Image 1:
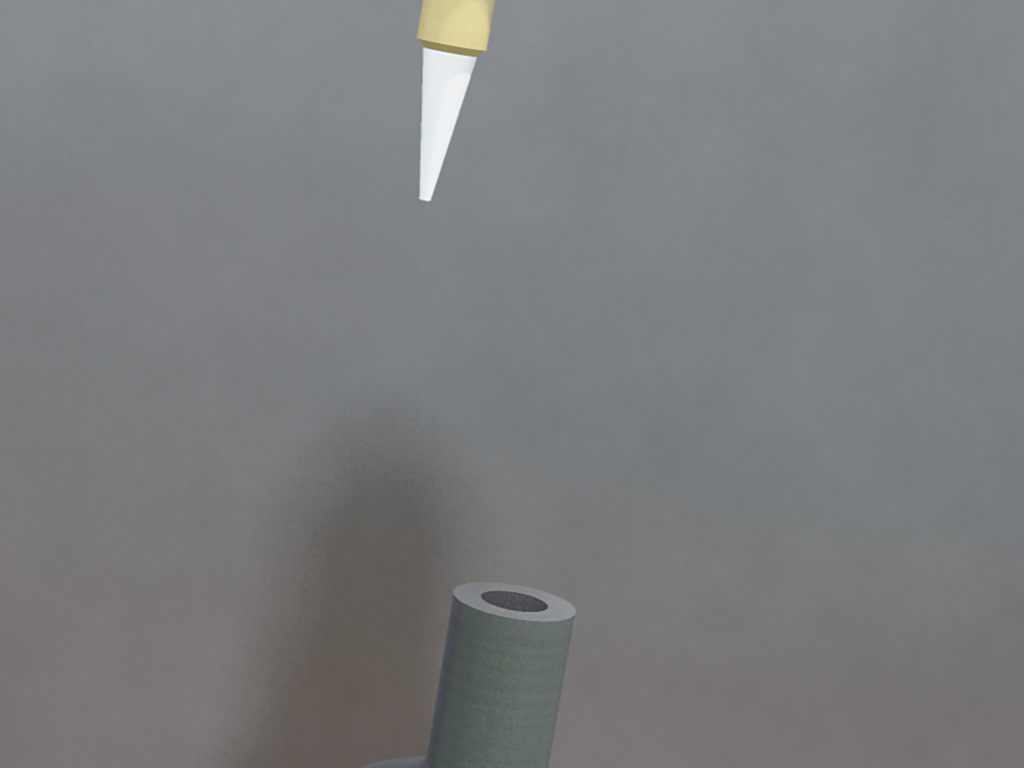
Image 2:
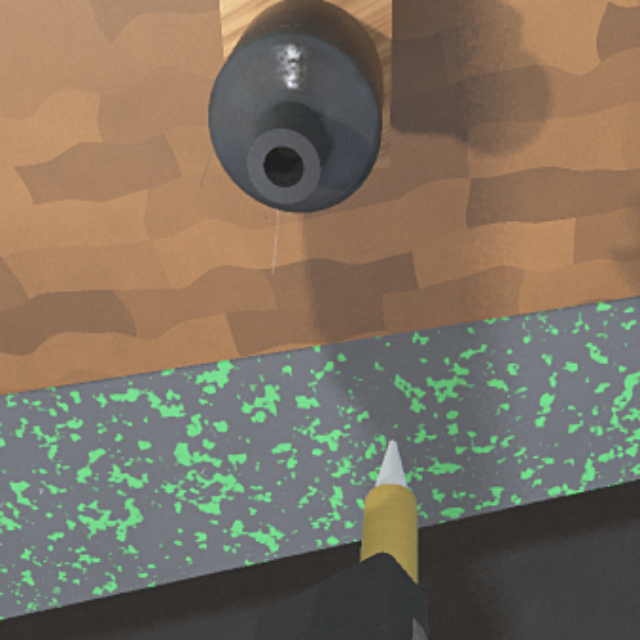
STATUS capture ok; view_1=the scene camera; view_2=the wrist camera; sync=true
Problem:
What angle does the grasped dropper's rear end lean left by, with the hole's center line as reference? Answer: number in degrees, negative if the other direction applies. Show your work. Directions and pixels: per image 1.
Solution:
Tip at [424, 199]
20 mm back along its center line: [453, 35]
If it were straight, that would be at [450, 35]
The difference has a component of 2.4 px right
At about 8.33 px/mm, that's 2.4 / 8.33 = 0.3 mm
Its rear end leans asin(0.3 / 20) = 1° that way, so its tip points left
So: -1

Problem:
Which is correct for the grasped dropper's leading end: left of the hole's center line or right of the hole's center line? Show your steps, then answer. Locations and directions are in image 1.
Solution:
Tip at [424, 199], hole at [514, 601]
Gap along the axis ≈ 37.9 mm
Pushed straight in, it lands at [377, 498]
Its miss has a component of 150.8 px left
Scale that way ≈ 8.58 px/mm
Offset = 150.8 / 8.58 = 17.6 mm
So: left

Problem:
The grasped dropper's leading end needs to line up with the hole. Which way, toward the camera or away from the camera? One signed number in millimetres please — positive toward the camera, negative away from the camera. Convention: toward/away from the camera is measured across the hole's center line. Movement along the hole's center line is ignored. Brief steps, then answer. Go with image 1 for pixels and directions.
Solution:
Image 1: tip at [424, 199], hole at [514, 601]
Image 2: tip at [392, 443], hole at [283, 167]
Let g be the gap along the axis, d the offset away from image 1's camera, and s the offset to the right in image 1
s ≈ -17.6 mm
In image 1 it looks 46.2 mm out along the axis: 0.96 g + 0.27 d + 0.01 s = 46.2
In image 2 it looks 37.1 mm out along the axis: 0.31 g + 0.87 d + 0.38 s = 37.1
Solving: g = 38.0 mm, d = 36.8 mm
So: 36.8
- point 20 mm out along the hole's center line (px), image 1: [545, 422]
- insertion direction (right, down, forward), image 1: [-0.16, 0.97, 0.17]
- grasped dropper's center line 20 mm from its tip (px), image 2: [390, 508]
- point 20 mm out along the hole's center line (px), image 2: [273, 204]
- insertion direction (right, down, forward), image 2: [-0.02, -0.61, 0.79]
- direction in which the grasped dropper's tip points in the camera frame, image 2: [0.00, -0.59, 0.80]
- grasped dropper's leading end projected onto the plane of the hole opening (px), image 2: [393, 345]

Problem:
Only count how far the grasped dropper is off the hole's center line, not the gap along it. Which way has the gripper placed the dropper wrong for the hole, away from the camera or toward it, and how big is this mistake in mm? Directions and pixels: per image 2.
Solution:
Away from the camera, 32.6 mm.

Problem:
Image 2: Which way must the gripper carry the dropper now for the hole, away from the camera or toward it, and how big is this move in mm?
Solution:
Toward the camera, 32.6 mm.
